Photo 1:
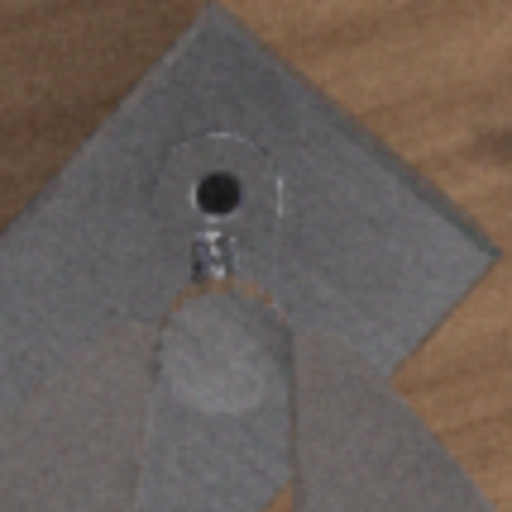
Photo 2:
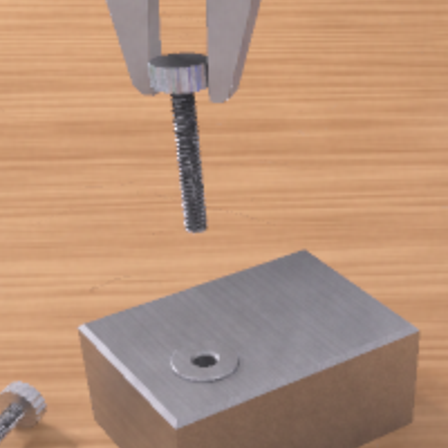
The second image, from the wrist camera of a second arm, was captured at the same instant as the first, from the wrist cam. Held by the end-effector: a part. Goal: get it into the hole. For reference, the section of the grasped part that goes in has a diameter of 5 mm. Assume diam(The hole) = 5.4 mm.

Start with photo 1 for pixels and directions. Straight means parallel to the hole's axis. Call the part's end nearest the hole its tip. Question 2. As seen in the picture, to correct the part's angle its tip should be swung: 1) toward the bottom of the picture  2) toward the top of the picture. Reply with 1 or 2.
1

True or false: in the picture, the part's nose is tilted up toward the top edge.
True

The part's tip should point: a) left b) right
b

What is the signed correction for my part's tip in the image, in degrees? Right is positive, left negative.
3°

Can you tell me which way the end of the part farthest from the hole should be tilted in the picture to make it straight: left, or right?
Left
